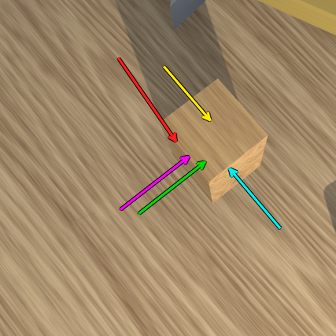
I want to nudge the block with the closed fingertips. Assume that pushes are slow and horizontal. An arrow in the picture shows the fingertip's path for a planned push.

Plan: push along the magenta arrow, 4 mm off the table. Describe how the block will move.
It slides, and turns clockwise by about 25° (seen from above).
